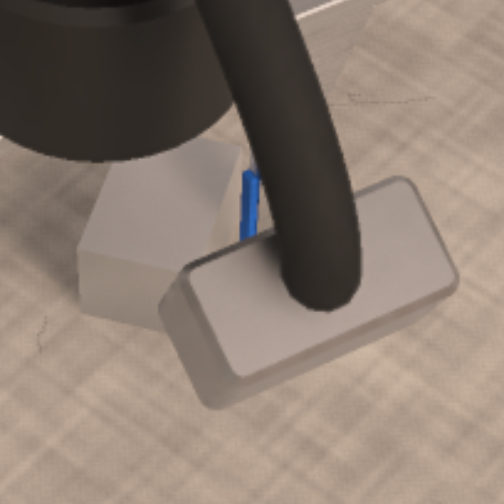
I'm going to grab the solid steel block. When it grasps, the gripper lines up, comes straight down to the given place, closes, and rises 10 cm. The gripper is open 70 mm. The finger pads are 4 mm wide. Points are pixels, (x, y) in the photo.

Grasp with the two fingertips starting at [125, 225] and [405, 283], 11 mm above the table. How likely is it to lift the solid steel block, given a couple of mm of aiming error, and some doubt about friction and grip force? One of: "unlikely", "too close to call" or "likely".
unlikely
